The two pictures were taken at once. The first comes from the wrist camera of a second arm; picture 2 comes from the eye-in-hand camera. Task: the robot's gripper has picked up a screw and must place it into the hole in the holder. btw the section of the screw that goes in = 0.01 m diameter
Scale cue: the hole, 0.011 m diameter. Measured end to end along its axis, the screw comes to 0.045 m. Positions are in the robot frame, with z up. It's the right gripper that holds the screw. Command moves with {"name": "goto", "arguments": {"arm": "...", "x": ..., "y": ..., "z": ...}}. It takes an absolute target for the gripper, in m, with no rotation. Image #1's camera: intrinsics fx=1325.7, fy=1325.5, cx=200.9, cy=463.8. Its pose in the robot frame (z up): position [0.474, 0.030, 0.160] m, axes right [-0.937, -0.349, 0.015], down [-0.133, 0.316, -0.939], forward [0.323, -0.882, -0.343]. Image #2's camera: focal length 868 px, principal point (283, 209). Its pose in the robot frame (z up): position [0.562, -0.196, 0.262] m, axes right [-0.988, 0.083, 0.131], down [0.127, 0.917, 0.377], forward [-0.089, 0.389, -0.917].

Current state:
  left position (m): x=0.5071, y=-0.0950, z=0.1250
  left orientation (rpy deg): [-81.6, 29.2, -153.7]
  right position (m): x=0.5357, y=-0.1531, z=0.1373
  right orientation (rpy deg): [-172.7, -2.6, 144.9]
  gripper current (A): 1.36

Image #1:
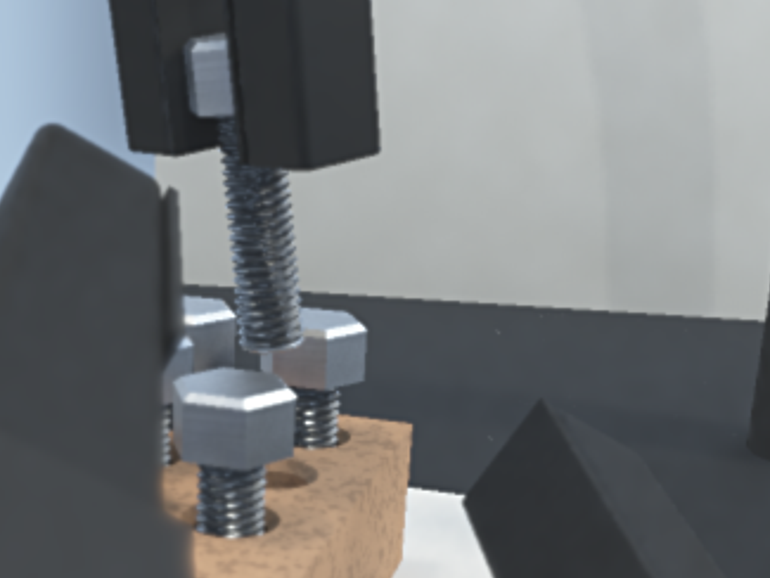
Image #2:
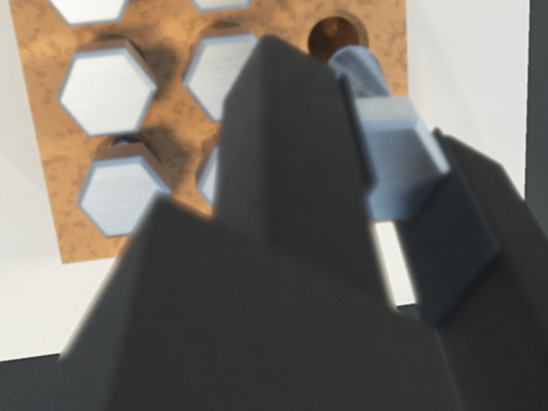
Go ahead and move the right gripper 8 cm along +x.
{"name": "goto", "arguments": {"arm": "right", "x": 0.6157, "y": -0.1531, "z": 0.1373}}
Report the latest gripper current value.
1.36 A
